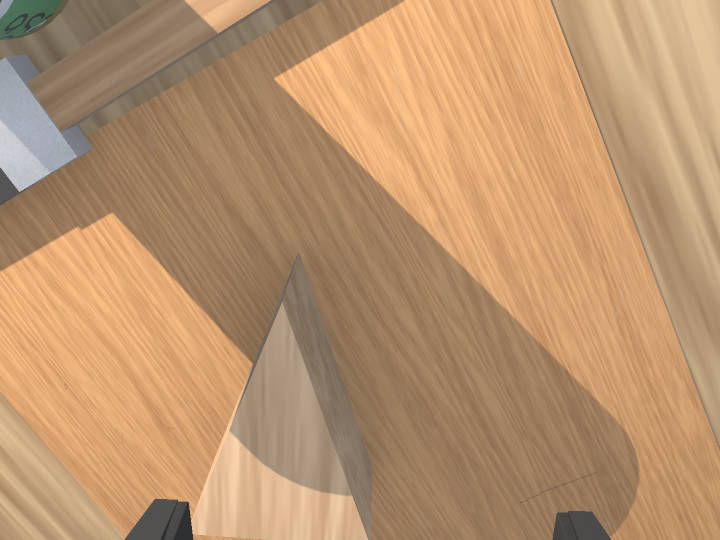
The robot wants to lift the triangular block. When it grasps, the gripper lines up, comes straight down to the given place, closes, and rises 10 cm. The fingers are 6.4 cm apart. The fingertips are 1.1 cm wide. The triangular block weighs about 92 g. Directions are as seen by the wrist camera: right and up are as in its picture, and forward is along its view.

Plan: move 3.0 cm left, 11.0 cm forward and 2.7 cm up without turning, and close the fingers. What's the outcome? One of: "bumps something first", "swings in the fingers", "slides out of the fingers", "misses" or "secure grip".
secure grip

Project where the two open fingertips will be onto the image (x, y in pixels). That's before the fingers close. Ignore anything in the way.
(189, 322) and (371, 326)

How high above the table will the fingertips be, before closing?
2.7 cm
